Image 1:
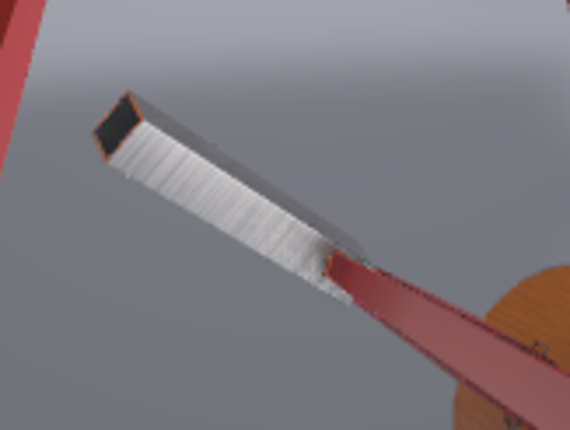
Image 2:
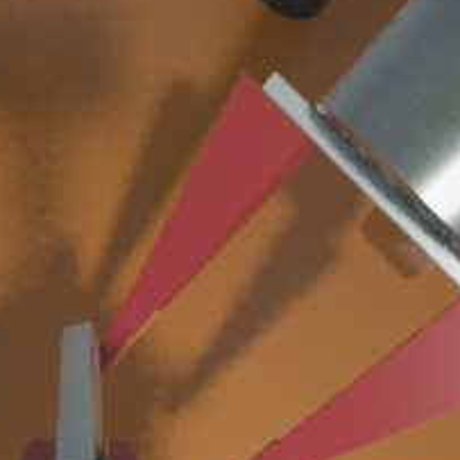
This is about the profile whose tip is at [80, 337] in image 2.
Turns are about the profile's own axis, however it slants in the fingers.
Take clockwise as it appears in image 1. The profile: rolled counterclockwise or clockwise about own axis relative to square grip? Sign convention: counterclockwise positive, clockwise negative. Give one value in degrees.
-17
